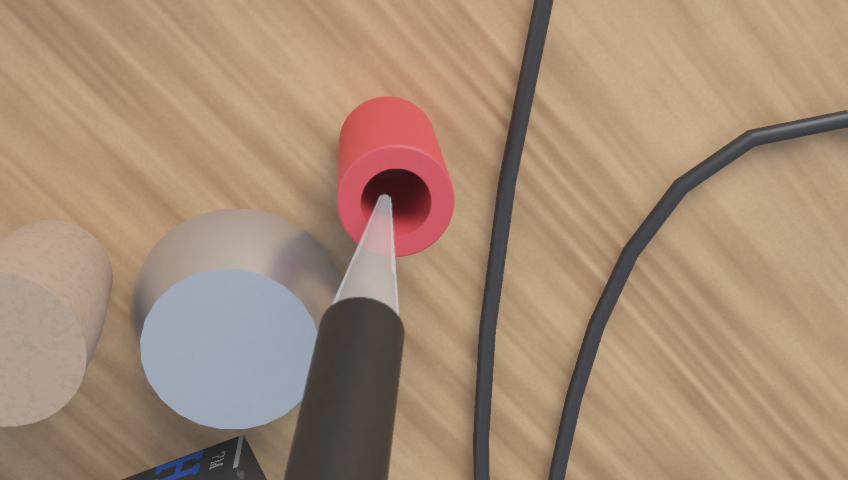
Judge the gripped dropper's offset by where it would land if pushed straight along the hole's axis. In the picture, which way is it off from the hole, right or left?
left

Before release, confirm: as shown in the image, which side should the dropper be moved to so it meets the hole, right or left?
Right

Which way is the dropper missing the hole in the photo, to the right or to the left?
It's missing it to the left.

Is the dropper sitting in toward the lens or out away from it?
in

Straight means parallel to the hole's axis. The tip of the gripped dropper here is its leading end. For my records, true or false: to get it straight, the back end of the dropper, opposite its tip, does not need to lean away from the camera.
True

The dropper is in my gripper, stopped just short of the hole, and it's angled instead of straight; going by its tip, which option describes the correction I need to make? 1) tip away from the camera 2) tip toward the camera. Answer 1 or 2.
1

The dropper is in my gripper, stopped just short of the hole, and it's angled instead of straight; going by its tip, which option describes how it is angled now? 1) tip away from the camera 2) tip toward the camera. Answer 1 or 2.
2

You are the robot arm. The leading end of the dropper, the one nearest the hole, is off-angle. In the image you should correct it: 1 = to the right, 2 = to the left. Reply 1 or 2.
2

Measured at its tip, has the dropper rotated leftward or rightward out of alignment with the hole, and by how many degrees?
Rightward, 9°

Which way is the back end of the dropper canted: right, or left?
It's canted left.
